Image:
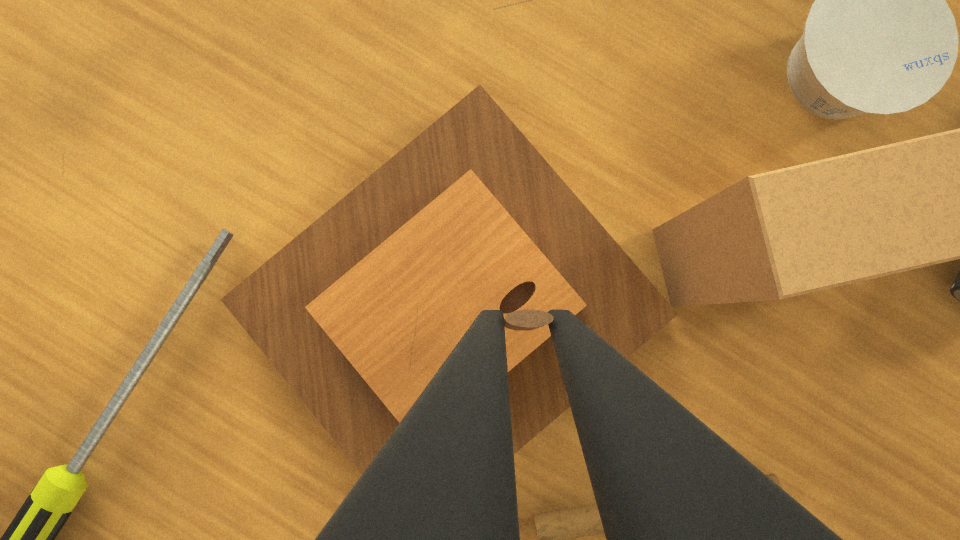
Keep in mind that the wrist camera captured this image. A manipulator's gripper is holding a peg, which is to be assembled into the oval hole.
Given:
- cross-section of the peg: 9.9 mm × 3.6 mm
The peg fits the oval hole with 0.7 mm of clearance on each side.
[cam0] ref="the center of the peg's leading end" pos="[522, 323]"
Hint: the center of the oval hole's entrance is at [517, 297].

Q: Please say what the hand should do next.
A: Swing the peg's back end 2 degrees toward the bottom of the picture, pivoting on its tip. Turn it 40 degrees anticlockwise, as seen from its back end. Shift the peg 1 mm to the left and 7 mm toward the top of the picture. Then push it straight in.
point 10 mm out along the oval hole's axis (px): [519, 296]
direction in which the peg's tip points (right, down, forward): [0.02, 0.11, 0.99]
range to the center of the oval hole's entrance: 17.9 cm
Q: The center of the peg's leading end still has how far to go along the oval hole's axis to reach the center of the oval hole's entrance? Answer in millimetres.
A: Unclear from nearly end-on: about 0 to 14 mm. A side view would help.
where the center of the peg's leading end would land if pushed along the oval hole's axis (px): [521, 323]
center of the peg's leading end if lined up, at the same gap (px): [518, 296]
